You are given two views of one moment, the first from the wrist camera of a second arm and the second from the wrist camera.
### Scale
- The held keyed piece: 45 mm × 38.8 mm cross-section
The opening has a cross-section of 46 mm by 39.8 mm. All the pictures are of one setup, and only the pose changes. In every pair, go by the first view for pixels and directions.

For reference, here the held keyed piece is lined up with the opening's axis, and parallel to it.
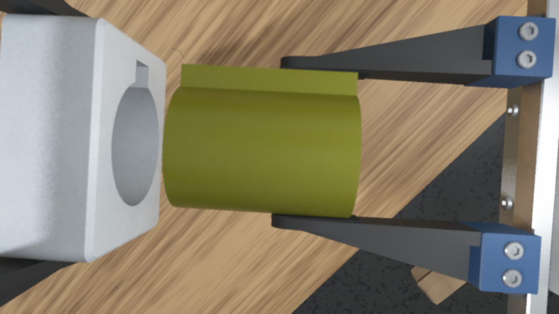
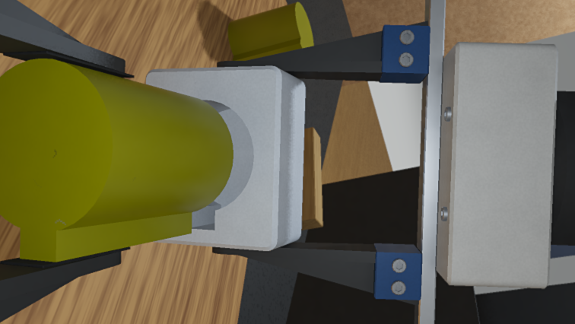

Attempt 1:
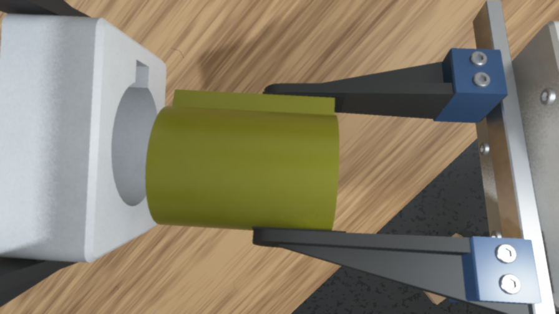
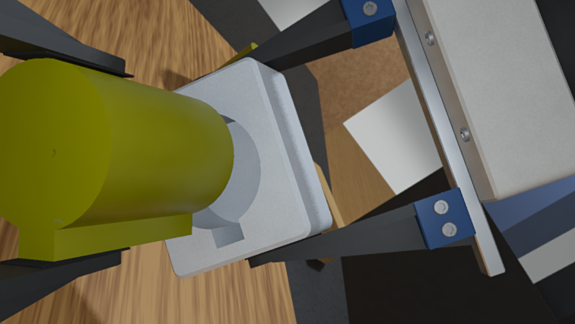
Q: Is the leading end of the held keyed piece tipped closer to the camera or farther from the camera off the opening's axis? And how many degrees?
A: 0°
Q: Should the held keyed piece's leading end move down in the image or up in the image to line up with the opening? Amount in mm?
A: up, 6 mm
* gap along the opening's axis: 9 mm

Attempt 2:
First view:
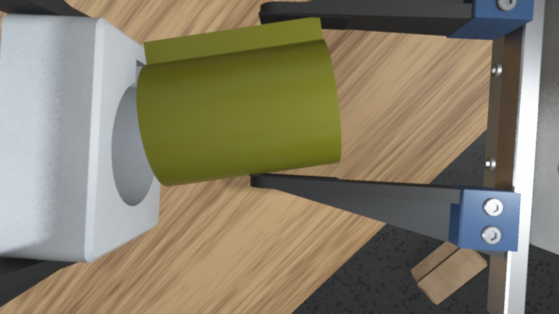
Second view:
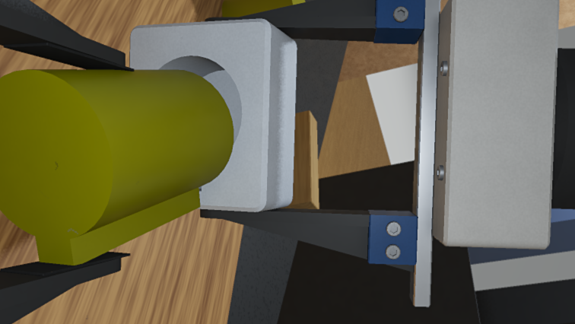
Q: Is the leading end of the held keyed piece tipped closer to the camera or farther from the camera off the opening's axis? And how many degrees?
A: closer, 1°
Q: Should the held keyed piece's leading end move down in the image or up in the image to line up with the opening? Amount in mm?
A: down, 6 mm
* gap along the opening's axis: 7 mm
